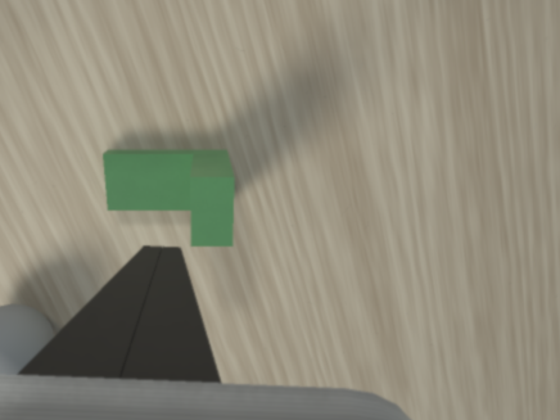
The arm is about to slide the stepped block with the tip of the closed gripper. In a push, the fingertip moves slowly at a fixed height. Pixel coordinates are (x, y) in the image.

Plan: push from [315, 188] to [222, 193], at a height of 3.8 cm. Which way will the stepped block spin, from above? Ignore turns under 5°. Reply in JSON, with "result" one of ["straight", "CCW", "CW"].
{"result": "straight"}
